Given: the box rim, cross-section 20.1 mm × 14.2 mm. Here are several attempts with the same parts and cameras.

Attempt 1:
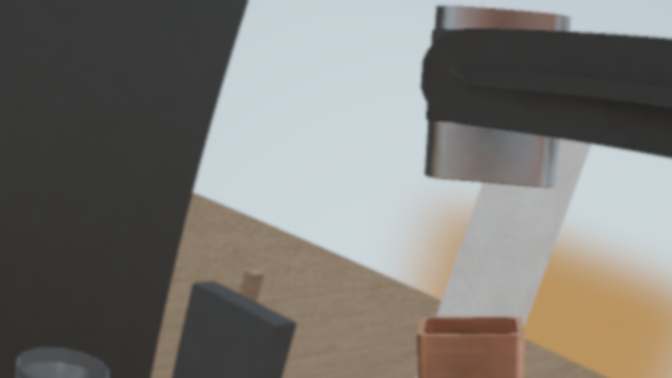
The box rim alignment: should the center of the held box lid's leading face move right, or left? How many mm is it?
4 mm left
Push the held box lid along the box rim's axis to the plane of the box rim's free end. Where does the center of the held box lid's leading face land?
(490, 317)

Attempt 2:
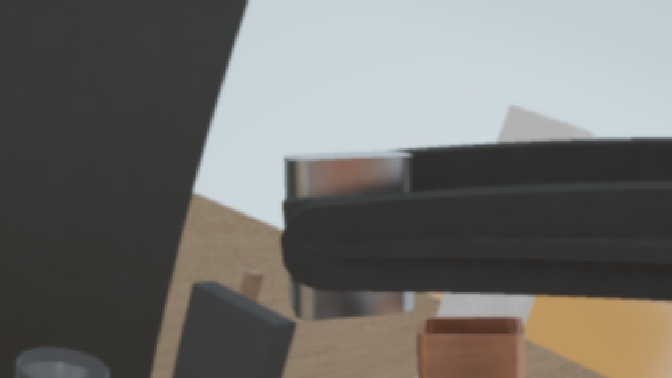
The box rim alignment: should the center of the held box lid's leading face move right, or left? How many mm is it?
24 mm right
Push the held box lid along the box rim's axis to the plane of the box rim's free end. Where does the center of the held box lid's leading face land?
(350, 308)

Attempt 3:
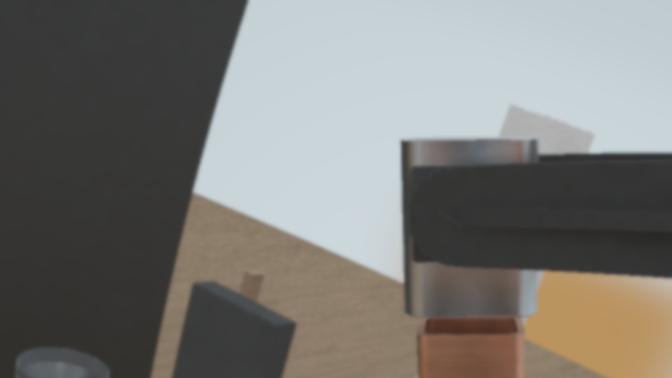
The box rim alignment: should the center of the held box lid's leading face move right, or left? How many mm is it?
0 mm
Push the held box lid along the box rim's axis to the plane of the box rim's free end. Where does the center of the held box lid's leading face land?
(470, 325)

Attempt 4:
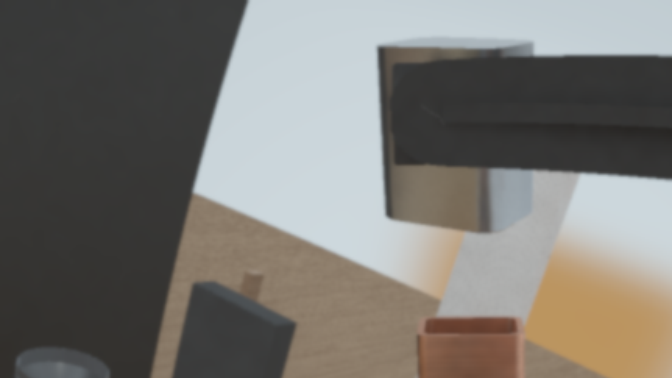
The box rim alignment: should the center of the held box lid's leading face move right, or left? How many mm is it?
2 mm right
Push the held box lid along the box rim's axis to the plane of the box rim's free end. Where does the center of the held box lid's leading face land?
(460, 325)

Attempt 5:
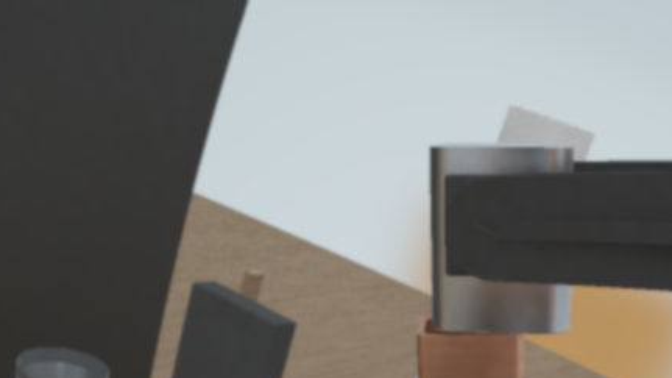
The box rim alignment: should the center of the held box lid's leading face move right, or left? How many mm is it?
6 mm left
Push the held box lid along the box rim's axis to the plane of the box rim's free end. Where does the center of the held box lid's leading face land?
(503, 334)

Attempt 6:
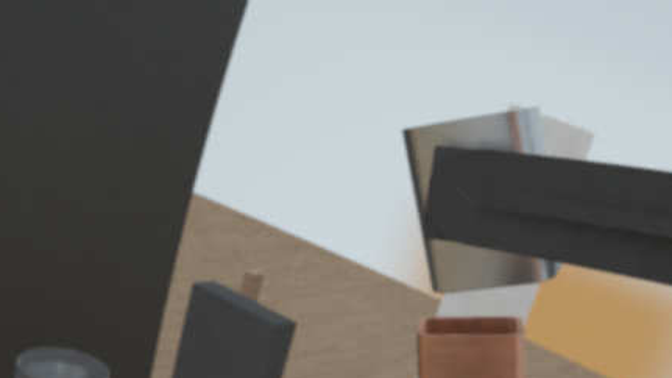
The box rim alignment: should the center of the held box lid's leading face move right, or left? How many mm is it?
5 mm left
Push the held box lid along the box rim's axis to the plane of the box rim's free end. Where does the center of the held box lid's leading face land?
(499, 316)

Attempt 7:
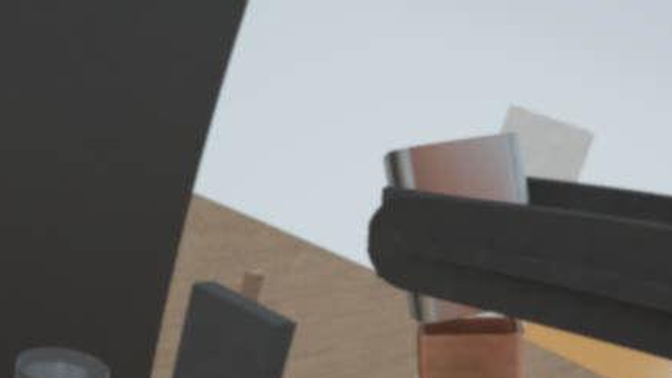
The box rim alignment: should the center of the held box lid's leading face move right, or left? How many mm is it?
1 mm left
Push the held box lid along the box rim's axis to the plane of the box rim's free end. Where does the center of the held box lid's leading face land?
(475, 322)

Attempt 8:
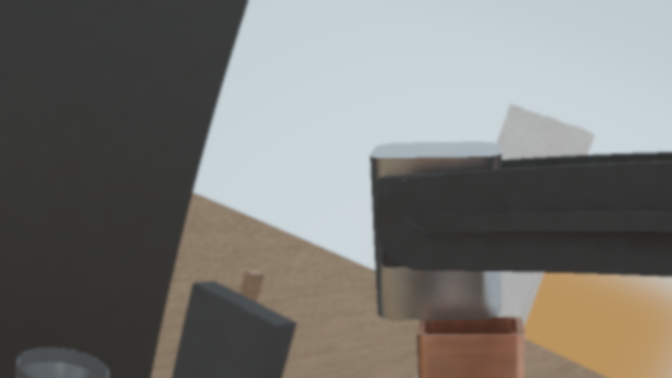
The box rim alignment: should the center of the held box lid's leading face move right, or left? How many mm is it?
6 mm right
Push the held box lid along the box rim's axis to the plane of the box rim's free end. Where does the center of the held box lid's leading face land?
(439, 312)
